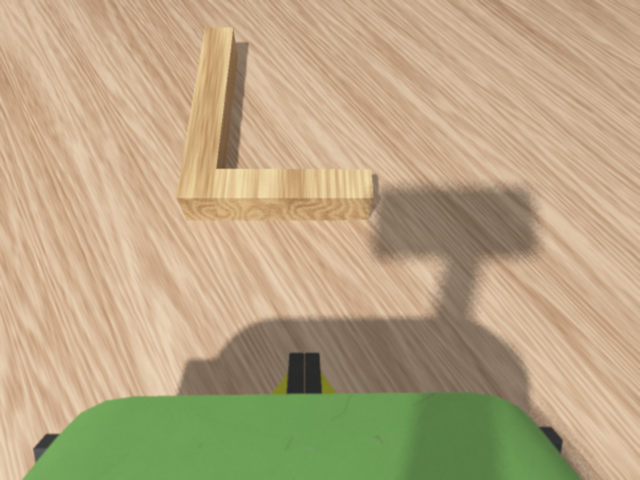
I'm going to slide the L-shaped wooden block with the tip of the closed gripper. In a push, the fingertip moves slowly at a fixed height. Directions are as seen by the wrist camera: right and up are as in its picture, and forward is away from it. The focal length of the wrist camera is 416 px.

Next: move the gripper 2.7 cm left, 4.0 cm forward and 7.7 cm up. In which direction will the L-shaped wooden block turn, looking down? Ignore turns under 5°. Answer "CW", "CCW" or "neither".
neither

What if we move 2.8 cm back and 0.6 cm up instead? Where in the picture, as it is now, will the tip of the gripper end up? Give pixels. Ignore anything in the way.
(301, 368)
